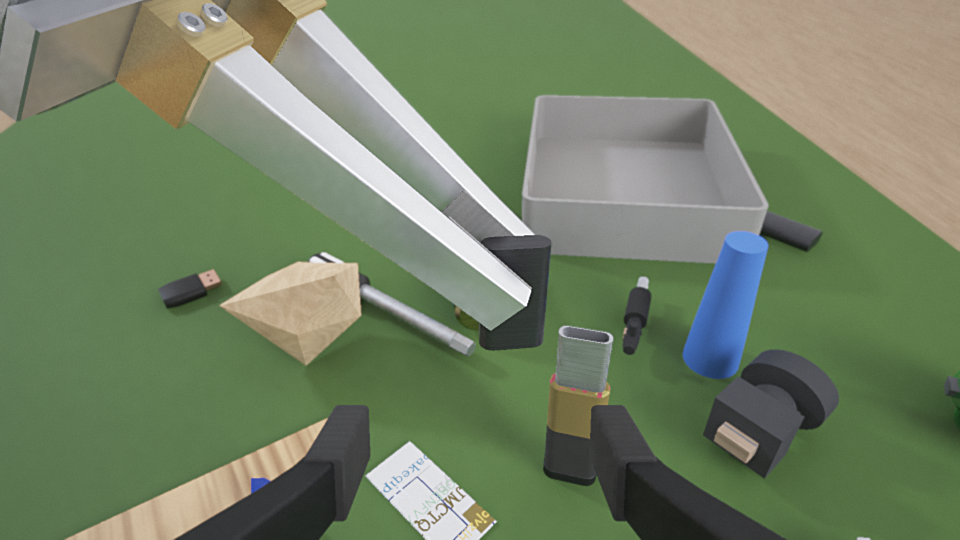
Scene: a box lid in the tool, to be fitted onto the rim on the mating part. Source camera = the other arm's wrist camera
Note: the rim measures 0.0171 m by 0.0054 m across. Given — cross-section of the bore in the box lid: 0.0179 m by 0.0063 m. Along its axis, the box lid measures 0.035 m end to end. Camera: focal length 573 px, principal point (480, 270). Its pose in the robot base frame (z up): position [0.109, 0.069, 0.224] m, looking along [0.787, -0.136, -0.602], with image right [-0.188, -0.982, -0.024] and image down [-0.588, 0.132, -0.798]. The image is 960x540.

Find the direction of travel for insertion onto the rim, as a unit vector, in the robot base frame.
[0.00, 0.00, -1.00]
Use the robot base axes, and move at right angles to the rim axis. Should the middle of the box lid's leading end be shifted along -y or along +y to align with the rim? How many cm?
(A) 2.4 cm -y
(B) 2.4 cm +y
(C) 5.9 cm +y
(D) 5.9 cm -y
A
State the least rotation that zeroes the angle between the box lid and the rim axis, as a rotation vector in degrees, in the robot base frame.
[-4, -8, 0]
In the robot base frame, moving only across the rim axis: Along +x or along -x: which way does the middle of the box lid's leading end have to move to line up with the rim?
-x
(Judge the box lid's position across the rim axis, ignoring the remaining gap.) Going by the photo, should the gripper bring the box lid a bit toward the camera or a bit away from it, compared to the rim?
A bit away from the camera, 7 mm.
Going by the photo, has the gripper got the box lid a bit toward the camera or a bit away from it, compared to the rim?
A bit toward the camera, 7 mm.
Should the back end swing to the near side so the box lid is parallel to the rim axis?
yes
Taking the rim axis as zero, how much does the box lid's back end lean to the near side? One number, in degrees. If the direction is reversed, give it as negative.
-9
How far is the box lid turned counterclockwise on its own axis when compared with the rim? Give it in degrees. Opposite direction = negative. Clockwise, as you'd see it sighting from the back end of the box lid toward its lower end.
24
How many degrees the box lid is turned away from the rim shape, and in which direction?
24° counterclockwise
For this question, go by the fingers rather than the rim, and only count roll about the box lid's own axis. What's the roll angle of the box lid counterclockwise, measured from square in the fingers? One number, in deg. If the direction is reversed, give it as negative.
24
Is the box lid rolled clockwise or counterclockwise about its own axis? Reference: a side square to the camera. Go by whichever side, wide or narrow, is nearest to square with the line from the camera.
counterclockwise
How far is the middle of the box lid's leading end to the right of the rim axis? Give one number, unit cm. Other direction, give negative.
-2.3
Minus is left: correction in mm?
23 mm
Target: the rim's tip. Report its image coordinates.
(585, 334)
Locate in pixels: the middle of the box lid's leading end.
(511, 341)
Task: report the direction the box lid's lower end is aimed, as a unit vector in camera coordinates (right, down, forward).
[-0.02, 0.88, 0.48]
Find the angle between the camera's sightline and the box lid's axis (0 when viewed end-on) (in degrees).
54°
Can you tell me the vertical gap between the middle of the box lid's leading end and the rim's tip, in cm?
0.1 cm
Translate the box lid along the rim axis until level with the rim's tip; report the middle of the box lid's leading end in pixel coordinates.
(511, 344)
